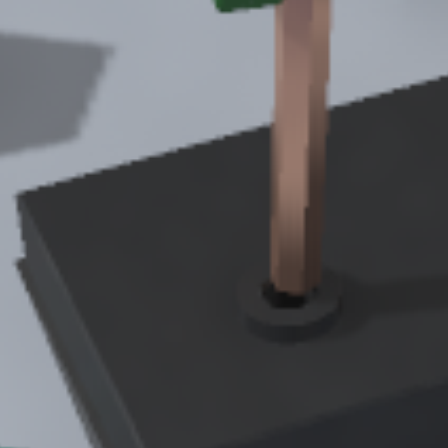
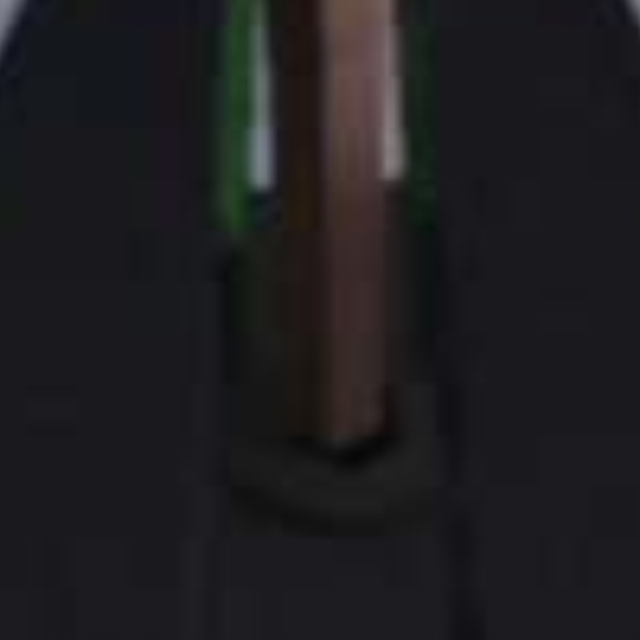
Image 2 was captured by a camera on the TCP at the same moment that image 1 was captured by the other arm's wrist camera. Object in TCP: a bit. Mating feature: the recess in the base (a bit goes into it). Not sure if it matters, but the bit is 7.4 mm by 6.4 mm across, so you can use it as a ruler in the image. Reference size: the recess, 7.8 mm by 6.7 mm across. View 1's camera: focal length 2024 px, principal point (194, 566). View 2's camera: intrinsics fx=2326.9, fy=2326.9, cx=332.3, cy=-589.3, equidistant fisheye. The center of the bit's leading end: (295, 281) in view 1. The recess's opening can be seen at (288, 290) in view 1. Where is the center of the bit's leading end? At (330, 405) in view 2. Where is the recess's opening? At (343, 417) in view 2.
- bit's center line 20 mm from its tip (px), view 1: (298, 165)
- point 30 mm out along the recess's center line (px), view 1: (282, 119)
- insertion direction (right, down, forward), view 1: [0.06, 0.66, 0.75]
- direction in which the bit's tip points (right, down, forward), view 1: [0.01, 0.70, 0.72]
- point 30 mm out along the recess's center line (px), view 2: (374, 156)
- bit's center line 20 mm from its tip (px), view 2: (327, 249)
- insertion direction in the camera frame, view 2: [-0.06, 0.82, 0.57]
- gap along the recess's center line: 1 mm
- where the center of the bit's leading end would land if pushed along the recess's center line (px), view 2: (329, 416)
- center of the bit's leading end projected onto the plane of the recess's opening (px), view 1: (295, 289)
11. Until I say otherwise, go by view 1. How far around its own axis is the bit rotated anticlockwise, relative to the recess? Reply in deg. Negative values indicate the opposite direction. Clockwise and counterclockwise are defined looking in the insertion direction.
-6
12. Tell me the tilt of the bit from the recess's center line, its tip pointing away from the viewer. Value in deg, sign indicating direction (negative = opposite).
-3
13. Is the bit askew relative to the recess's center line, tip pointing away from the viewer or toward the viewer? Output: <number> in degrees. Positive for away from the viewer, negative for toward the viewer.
-3
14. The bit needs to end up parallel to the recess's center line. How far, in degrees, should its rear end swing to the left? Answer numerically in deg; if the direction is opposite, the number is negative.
3
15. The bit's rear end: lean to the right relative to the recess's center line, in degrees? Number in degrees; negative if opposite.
3
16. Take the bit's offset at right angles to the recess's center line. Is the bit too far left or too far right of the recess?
right
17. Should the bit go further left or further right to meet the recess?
left
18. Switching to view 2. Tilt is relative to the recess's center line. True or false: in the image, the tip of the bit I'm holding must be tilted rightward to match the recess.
False
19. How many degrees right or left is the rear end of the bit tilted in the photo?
3° left.
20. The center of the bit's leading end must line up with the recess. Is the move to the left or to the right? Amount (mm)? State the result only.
1 mm right
